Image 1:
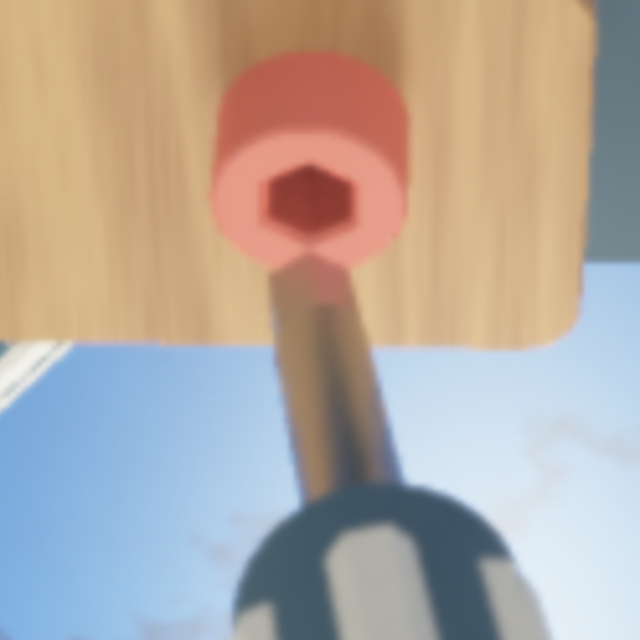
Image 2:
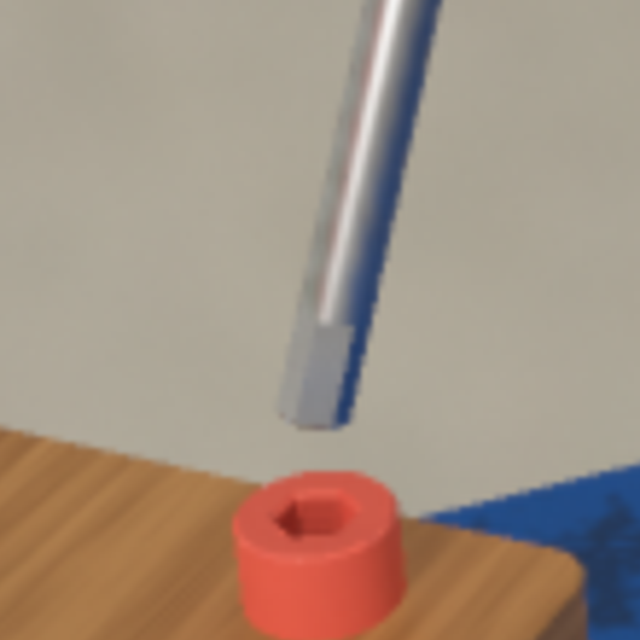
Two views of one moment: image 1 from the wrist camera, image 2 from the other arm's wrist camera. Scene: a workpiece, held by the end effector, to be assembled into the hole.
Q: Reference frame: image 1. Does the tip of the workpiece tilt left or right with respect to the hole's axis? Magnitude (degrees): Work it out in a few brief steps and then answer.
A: Tip at (308, 291)
30 mm back along its center line: (350, 481)
If it were straight, that would be at (288, 614)
The difference has a component of 52.2 px right
At about 15.79 px/mm, that's 52.2 / 15.79 = 3.3 mm
Its tail end leans asin(3.3 / 30) = 6° that way, so its tip points left
So: Left, 6°
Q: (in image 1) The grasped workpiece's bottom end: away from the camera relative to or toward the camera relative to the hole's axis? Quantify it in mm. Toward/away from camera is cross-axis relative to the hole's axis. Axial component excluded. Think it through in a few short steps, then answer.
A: Image 1: tip at (308, 291), hole at (308, 204)
Image 2: tip at (312, 420), hole at (315, 512)
Let g be the gap along the axis, d the offset away from image 1's camera, and s the offset to the right in image 1
s ≈ 0.4 mm
In image 1 it looks 6.2 mm out along the axis: 0.67 g + 0.74 d = 6.2
In image 2 it looks 8.2 mm out along the axis: 0.84 g - 0.43 d - 0.34 s = 8.2
Solving: g = 9.7 mm, d = -0.4 mm
So: Toward, 0.4 mm
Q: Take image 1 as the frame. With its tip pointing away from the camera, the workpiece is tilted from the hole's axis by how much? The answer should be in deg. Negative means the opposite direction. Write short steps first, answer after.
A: Tip at (308, 291)
30 mm back along its center line: (350, 481)
If it were straight, that would be at (288, 614)
The difference has a component of 112.1 px toward the camera
At about 10.75 px/mm, that's 112.1 / 10.75 = 10.4 mm
Its tail end leans asin(10.4 / 30) = 20° that way, so its tip points away from the camera
So: 20
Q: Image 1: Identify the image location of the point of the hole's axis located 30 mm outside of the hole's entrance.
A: (289, 506)
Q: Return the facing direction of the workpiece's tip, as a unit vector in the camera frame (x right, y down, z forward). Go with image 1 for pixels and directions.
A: [-0.12, -0.30, 0.95]
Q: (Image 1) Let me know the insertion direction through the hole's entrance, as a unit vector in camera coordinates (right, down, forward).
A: [0.01, -0.61, 0.79]
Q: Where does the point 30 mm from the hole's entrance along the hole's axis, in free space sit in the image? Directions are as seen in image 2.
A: (282, 222)
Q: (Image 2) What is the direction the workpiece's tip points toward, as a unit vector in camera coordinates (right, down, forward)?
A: [-0.24, 0.96, 0.16]
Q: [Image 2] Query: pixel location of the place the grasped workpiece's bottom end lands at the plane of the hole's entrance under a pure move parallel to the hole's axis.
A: (322, 510)
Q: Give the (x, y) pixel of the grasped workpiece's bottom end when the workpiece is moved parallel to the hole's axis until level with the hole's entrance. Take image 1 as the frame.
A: (314, 200)
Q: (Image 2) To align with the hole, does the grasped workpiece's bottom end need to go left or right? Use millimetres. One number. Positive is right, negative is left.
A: -0.6
